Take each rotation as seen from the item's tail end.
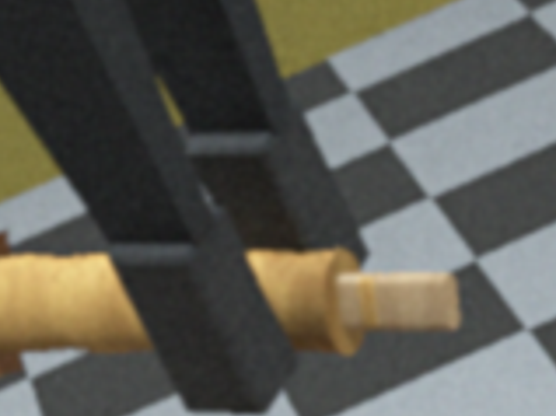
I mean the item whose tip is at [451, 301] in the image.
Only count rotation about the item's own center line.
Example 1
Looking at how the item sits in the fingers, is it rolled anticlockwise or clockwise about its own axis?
Anticlockwise
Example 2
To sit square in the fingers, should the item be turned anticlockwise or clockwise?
Clockwise
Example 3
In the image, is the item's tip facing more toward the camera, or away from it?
Toward
